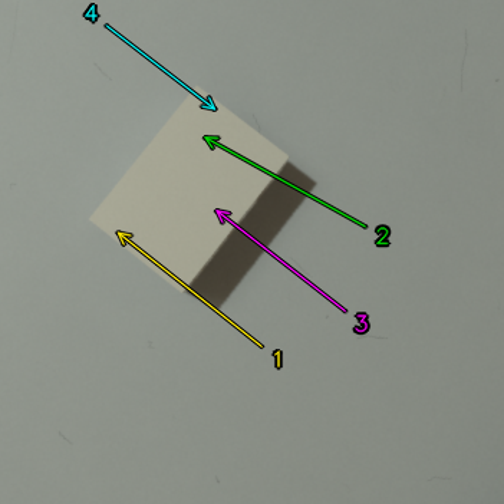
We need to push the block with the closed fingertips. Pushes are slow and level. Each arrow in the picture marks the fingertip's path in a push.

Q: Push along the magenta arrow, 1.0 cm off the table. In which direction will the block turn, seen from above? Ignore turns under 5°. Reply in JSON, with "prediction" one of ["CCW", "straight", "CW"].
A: {"prediction": "straight"}
